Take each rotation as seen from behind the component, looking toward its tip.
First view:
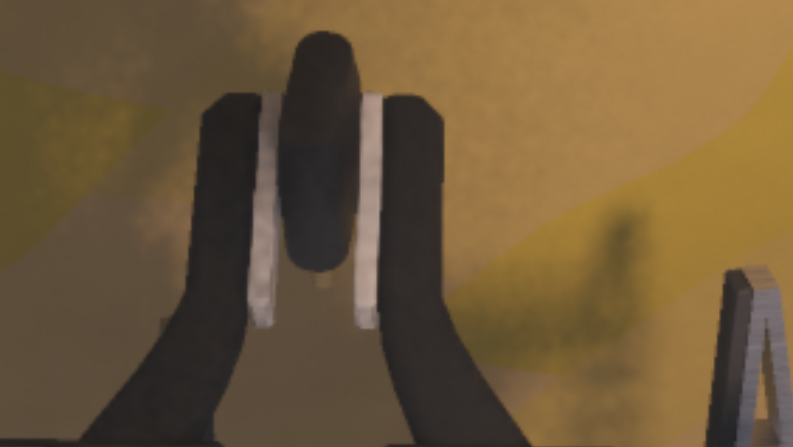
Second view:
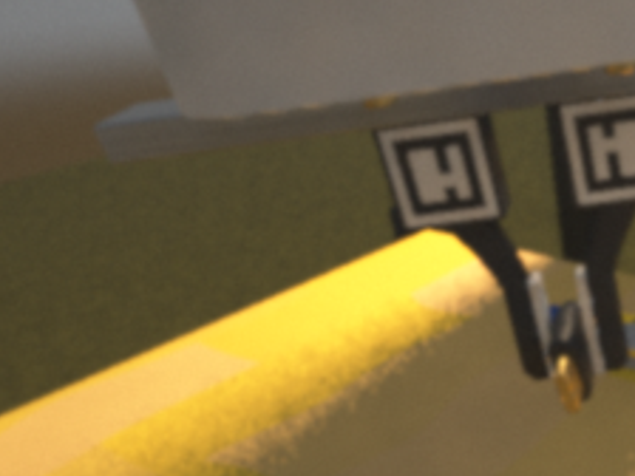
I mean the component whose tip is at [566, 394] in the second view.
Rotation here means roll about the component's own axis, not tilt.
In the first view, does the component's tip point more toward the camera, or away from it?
Away
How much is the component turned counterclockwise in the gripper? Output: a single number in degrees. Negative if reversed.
-8.0
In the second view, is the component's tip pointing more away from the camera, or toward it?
Toward
